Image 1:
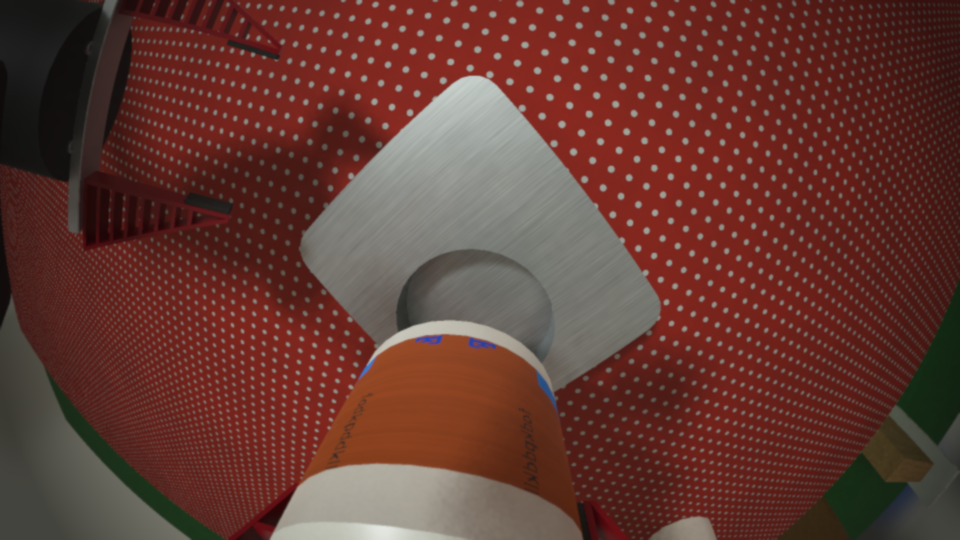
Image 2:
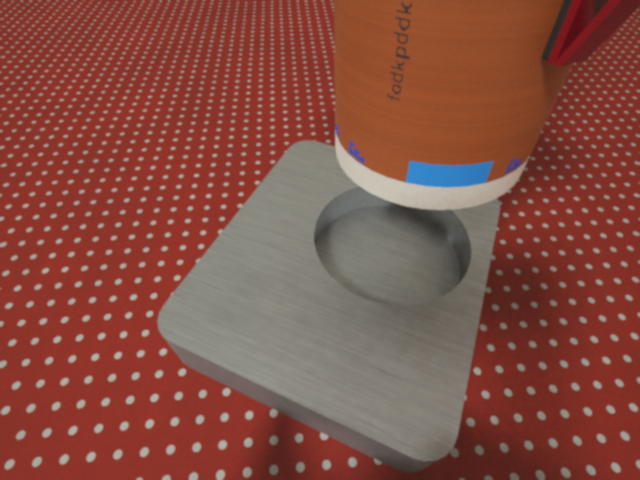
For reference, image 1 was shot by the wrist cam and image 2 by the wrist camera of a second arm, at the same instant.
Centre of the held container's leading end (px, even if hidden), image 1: (456, 403)
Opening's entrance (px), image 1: (473, 327)
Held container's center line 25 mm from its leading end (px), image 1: (447, 458)
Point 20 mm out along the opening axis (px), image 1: (467, 351)
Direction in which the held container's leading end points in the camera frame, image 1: [0.03, -0.29, 0.96]
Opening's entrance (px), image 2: (391, 236)
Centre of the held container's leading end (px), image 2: (424, 151)
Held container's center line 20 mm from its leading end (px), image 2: (436, 97)
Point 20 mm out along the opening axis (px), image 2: (399, 204)
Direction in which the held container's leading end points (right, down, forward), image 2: [0.04, 0.66, 0.75]
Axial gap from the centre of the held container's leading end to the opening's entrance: 44.6 mm
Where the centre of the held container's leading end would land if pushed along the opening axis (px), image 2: (401, 232)
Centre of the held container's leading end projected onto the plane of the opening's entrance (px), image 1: (473, 338)

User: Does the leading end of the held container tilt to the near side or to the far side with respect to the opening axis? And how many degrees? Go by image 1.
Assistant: Far side, 2°

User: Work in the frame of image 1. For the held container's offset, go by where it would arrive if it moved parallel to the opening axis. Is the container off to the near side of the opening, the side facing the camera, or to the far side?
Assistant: far

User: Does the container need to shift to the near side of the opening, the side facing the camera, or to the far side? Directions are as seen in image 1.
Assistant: near

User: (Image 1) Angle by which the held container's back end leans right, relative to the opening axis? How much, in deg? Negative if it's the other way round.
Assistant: 3

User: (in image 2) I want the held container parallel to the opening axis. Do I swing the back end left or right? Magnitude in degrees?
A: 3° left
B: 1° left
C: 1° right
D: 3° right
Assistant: D
